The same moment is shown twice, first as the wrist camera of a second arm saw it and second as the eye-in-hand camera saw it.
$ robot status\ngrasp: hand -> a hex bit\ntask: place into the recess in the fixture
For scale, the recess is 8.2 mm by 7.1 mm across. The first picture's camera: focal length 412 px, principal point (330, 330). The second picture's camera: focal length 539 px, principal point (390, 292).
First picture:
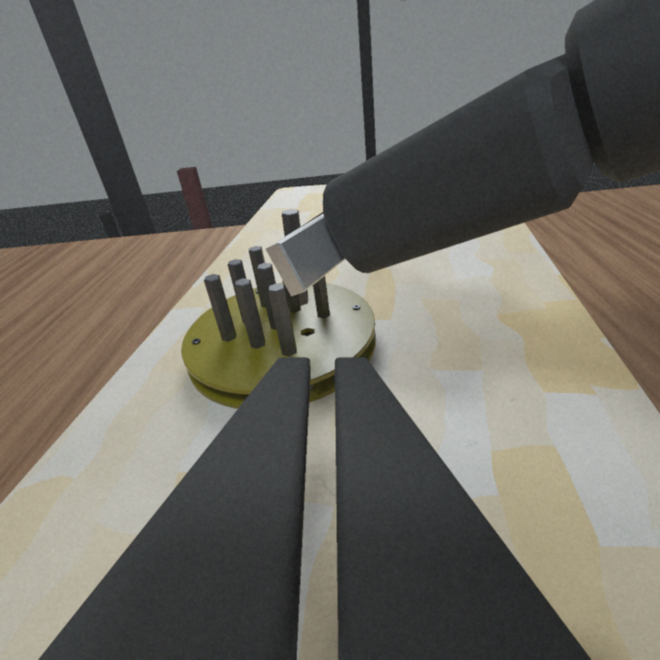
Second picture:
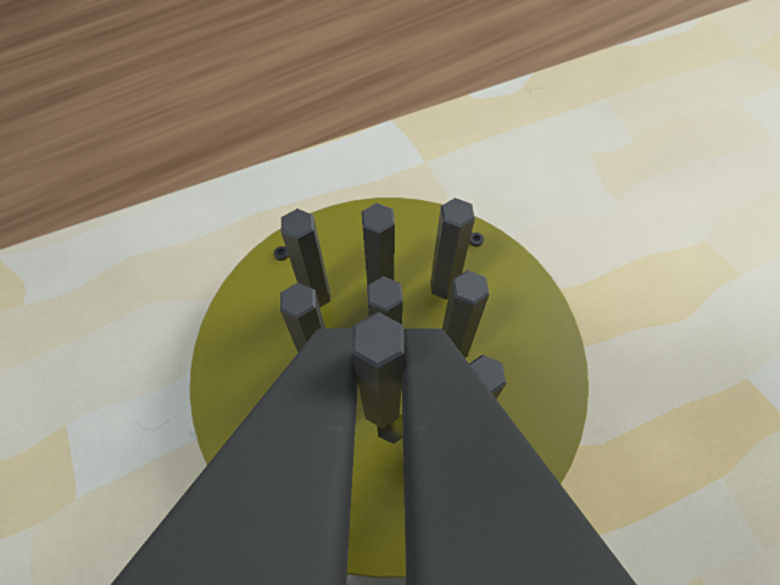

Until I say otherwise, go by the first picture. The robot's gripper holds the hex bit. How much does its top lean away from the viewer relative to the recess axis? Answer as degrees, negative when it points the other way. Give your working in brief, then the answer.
If it were straight, the hex bit would be seen about 61° from end-on
It's seen about 59° from end-on
Its top leans 61 - 59 = 2° toward the viewer, so its leading end points away from the viewer
Final answer: -2
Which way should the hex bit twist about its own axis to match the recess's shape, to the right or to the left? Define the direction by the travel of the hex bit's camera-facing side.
Right
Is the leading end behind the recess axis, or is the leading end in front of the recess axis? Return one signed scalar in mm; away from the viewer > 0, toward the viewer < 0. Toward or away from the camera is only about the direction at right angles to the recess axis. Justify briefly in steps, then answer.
The first picture: leading end at (301, 302), recess at (307, 331)
The second picture: leading end at (382, 409), recess at (392, 426)
Let g be the gap along the axis, d the offset away from the first picture's camera, and s the offset to the right in the first picture
s ≈ -0.7 mm
In the first picture it looks 14.2 mm out along the axis: 0.84 g + 0.54 d = 14.2
In the second picture it looks -2.1 mm across the axis (right is positive): 0.76 d + 0.65 s = -2.1
Solving: g = 18.3 mm, d = -2.2 mm
Final answer: -2.2
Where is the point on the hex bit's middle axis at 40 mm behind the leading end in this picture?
(291, 219)
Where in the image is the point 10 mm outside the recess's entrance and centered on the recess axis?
(304, 314)
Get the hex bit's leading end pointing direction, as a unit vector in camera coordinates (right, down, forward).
[0.06, 0.82, 0.57]
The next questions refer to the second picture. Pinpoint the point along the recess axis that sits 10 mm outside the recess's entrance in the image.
(392, 415)
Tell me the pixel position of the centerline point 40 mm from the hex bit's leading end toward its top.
(378, 346)
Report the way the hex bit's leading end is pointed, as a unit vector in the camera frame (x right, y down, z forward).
[0.00, 0.42, 0.91]
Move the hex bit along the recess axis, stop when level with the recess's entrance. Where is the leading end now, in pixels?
(383, 430)
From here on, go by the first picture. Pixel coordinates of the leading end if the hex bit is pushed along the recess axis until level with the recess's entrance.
(306, 334)
